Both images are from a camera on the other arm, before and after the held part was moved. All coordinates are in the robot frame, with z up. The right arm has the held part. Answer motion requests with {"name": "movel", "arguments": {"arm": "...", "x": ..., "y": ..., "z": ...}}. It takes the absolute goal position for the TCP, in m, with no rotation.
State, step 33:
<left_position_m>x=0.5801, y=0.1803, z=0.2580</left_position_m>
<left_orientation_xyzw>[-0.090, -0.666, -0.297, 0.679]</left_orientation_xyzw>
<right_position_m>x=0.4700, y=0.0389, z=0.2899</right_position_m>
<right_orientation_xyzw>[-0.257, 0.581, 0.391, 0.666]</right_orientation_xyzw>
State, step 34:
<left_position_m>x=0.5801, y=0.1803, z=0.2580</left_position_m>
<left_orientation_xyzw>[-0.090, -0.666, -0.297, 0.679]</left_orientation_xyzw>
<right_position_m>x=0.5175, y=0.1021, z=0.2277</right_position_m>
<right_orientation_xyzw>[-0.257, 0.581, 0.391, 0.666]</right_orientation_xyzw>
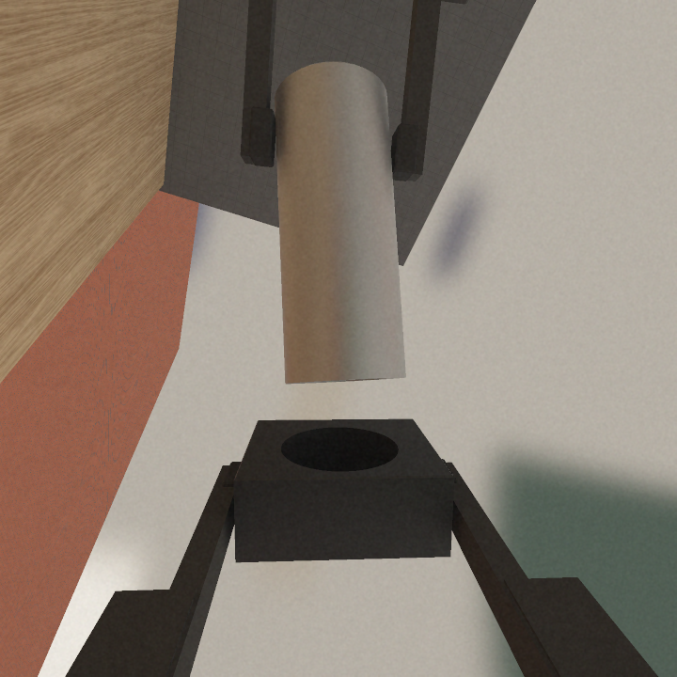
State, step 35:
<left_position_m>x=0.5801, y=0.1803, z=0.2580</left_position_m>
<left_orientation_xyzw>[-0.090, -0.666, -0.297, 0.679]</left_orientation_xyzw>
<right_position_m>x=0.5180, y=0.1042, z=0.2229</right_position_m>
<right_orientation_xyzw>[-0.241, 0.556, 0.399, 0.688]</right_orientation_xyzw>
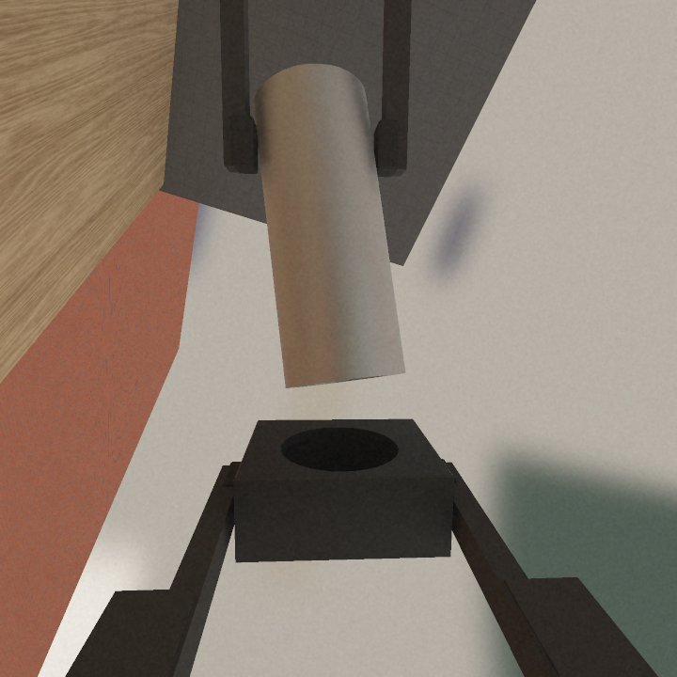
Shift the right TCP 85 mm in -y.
{"name": "movel", "arguments": {"arm": "right", "x": 0.5180, "y": 0.0192, "z": 0.2229}}
